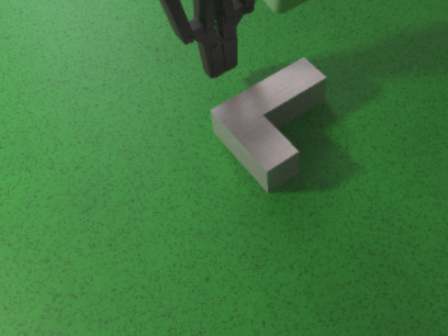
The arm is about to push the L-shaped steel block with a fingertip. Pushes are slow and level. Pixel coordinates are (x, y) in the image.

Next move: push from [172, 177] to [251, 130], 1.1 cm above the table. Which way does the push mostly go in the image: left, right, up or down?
right

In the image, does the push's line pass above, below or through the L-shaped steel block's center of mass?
Through it

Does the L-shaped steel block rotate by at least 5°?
No
